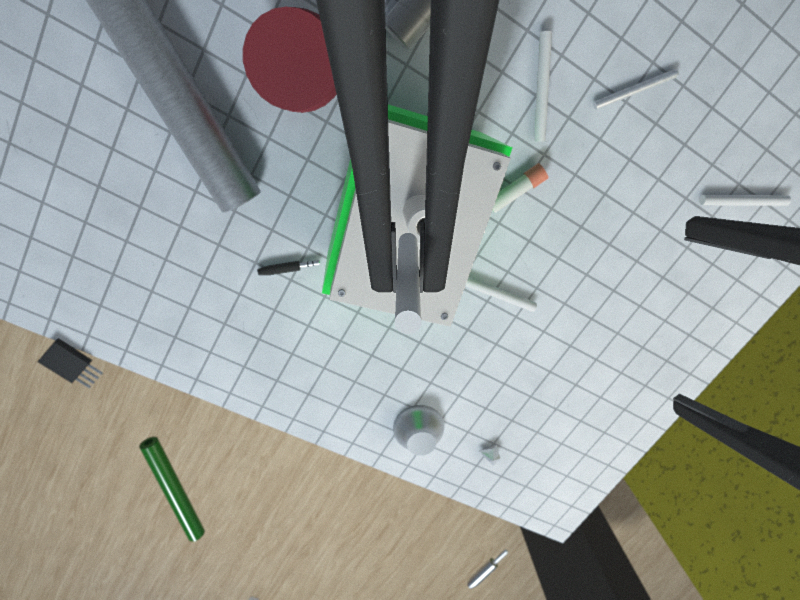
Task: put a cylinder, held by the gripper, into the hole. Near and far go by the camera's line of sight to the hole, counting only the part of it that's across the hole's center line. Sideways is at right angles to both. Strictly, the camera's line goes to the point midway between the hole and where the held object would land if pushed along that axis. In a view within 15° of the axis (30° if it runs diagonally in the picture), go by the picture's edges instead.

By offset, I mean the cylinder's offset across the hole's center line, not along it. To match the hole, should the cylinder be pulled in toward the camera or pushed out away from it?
Pushed out
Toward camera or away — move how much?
10.3 mm away from the camera.
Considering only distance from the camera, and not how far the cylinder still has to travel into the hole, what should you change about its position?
Move it farther from the camera
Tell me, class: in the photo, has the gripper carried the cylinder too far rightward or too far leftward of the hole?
It has carried it too far leftward.
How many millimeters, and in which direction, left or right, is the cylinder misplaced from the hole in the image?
9.1 mm, left
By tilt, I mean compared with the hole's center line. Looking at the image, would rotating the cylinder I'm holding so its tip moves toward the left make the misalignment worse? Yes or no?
No
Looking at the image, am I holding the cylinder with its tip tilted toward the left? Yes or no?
No
